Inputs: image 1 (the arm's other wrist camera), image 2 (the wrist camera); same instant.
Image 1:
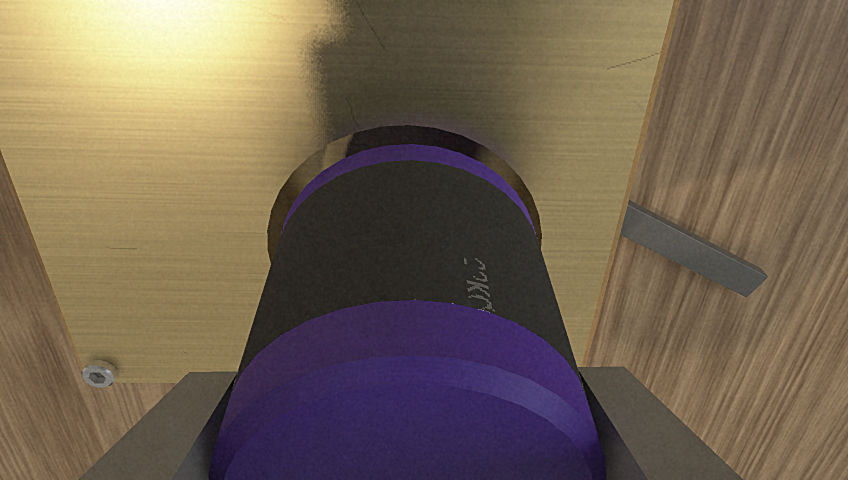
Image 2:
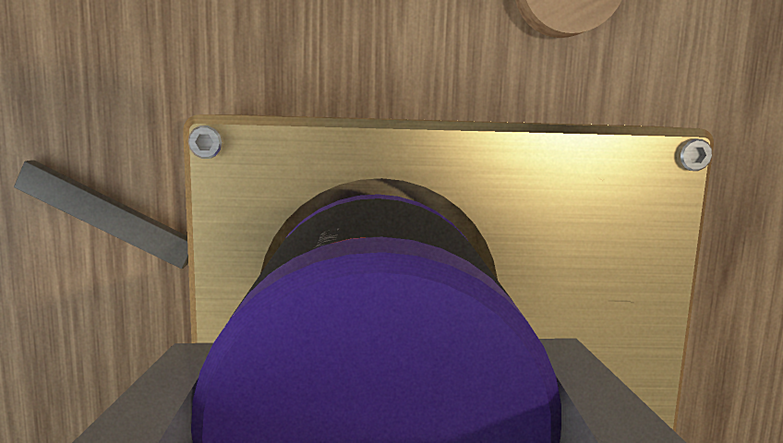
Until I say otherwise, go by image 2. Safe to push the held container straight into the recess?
Yes. It's lined up and straight, so push it straight in.
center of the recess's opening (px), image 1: [405, 252]
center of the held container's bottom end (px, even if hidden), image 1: [408, 254]
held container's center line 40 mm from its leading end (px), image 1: [409, 420]
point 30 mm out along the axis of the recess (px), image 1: [405, 363]
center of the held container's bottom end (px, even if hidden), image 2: [376, 301]
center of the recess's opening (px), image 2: [379, 297]
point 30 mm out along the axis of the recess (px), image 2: [380, 354]
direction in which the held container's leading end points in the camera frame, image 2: [-0.03, -0.19, 0.98]
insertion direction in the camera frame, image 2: [-0.03, -0.19, 0.98]
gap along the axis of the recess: 1 mm
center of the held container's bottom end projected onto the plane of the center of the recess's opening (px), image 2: [376, 299]
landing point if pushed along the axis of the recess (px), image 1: [408, 250]

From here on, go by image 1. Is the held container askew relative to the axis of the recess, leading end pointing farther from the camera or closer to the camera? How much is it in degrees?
0 deg
